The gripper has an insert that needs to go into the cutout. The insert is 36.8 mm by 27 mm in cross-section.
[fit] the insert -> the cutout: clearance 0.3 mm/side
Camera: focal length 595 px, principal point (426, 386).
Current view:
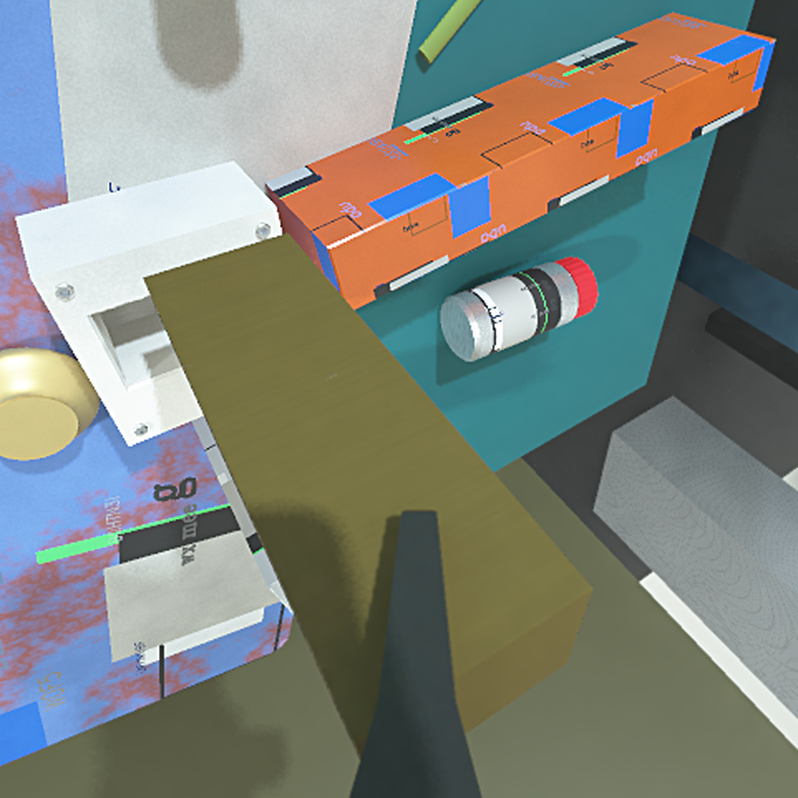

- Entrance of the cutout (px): (175, 332)
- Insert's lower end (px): (232, 298)
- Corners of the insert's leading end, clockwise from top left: (142, 277), (287, 232), (305, 315), (179, 361)
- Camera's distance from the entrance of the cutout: 19.6 cm
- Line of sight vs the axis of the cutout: 35.2°
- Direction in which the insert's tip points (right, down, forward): [-0.51, -0.59, 0.62]
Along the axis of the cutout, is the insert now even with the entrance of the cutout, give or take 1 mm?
No
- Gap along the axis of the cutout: 22.8 mm
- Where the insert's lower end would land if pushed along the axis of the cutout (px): (206, 259)
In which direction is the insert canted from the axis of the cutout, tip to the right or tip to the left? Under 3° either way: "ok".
ok
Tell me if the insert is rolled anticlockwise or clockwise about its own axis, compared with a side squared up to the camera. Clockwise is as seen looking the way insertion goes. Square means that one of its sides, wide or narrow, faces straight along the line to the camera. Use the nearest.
Clockwise
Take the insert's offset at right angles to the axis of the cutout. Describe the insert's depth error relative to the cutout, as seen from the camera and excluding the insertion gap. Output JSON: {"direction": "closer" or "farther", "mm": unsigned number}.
{"direction": "closer", "mm": 17.9}
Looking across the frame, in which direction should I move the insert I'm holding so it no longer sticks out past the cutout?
To the left.
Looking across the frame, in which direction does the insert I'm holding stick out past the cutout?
To the right.
